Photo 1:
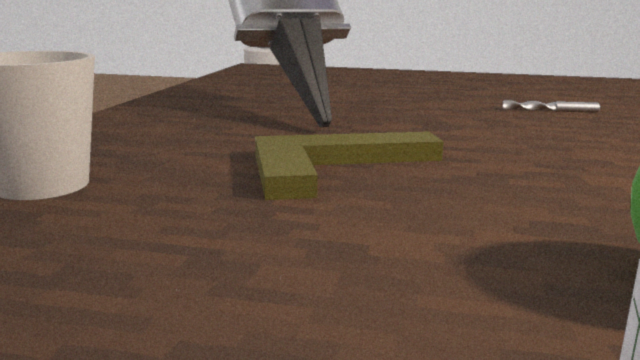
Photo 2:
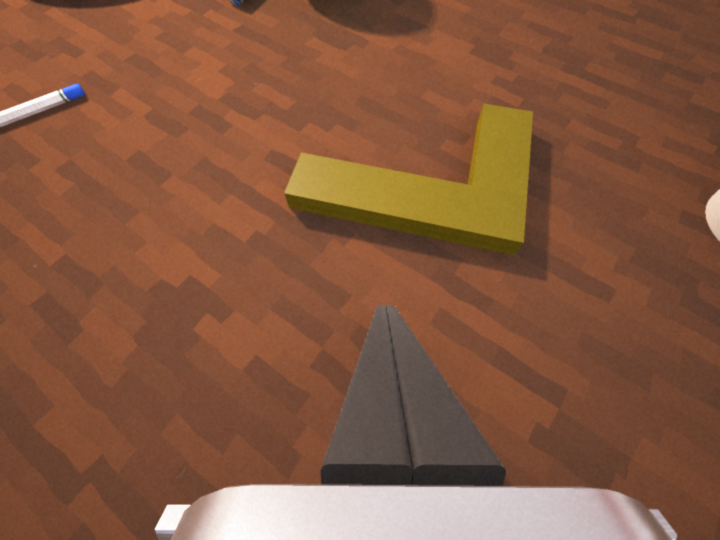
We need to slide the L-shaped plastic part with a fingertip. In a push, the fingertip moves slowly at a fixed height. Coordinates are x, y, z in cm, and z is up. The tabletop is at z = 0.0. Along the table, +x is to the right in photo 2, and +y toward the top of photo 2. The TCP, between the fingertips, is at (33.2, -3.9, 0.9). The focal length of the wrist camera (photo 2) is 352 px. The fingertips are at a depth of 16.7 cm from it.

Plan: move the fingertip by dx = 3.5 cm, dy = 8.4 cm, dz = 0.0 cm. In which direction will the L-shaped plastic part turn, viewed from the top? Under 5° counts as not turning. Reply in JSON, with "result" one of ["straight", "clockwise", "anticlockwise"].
{"result": "straight"}

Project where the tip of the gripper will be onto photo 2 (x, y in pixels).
(442, 171)

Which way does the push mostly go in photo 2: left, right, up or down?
up

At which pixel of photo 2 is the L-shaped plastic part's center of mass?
(437, 185)

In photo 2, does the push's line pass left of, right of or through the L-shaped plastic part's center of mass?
Through it
